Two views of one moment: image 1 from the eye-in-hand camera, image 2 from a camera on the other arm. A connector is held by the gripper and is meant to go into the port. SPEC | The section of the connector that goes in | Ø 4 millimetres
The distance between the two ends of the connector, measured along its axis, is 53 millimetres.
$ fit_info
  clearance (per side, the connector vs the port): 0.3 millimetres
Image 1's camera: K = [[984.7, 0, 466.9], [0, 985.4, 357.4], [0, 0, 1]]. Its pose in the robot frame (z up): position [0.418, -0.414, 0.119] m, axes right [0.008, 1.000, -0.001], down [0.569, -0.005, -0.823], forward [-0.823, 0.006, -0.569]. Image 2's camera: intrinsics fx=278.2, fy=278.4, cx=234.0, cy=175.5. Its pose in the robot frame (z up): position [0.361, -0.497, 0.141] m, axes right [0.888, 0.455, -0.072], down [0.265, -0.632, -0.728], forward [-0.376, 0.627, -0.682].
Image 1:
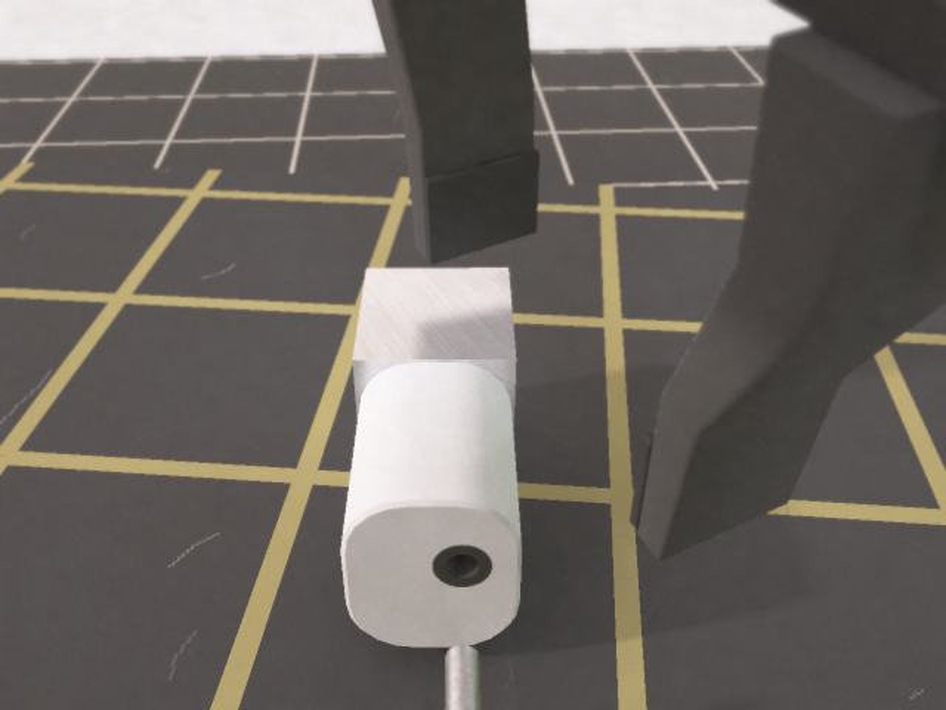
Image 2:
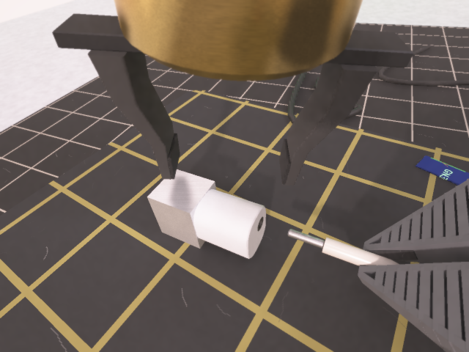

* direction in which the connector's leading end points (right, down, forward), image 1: [-0.01, -0.57, 0.82]
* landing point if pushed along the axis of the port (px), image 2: (260,222)
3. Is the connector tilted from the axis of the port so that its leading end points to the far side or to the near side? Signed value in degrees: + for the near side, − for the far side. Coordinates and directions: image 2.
0.0
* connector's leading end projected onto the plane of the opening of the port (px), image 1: (462,558)
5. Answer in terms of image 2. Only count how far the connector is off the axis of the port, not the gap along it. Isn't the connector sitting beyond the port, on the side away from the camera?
No
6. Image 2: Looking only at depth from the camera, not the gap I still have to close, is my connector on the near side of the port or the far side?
It's on the near side.
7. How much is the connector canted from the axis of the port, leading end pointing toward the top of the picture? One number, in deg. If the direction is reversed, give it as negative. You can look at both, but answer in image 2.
0.0
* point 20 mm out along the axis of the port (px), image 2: (297,236)
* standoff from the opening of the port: 0.015 m
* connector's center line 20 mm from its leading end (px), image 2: (328,246)
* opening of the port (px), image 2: (260,223)
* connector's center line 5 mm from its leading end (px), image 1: (462,687)
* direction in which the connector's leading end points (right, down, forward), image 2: [-0.89, -0.27, 0.38]
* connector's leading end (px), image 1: (462,652)
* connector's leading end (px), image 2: (288,232)
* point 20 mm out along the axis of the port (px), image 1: (462,692)
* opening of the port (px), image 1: (462,566)
